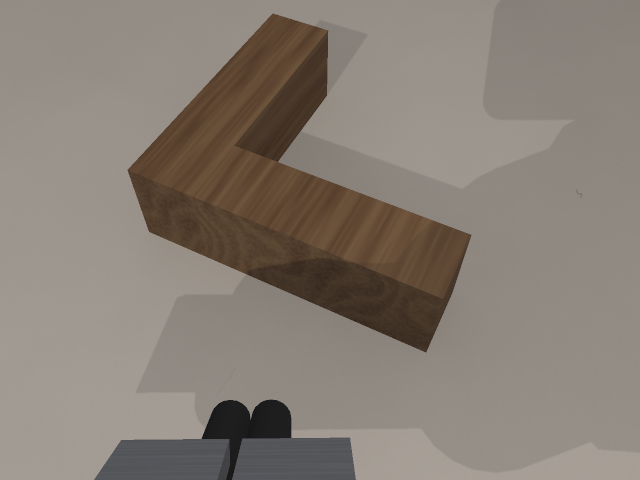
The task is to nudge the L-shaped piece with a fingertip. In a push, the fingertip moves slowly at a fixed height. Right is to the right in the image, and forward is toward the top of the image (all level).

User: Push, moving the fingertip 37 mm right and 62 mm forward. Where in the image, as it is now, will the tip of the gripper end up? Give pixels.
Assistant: [403, 205]

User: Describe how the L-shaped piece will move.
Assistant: It slides, and turns counterclockwise by about 30° (seen from above).
